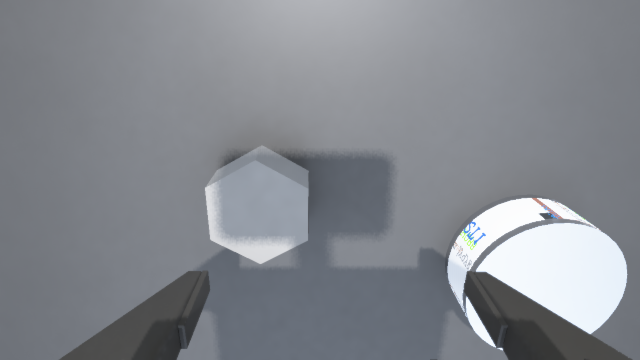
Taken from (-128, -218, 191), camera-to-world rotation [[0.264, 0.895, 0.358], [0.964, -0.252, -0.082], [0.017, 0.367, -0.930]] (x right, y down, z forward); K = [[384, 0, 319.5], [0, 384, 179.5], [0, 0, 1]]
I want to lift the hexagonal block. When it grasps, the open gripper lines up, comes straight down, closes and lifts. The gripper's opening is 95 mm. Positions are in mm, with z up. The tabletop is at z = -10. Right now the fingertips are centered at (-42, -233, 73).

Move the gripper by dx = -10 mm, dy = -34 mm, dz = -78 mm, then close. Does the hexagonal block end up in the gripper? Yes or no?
Yes

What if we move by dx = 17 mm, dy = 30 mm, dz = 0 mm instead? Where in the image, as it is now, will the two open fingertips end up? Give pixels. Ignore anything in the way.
(300, 296) and (547, 296)

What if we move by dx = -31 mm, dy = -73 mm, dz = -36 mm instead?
(49, 212) and (264, 213)

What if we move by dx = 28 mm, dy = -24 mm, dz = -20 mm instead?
(193, 315) and (403, 314)

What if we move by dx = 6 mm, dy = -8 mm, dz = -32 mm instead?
(215, 252) and (422, 252)

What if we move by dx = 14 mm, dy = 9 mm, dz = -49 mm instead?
(261, 237) and (450, 238)

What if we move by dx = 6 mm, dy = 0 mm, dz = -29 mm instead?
(230, 250) and (442, 251)

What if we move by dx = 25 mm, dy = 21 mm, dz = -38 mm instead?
(290, 263) and (486, 263)
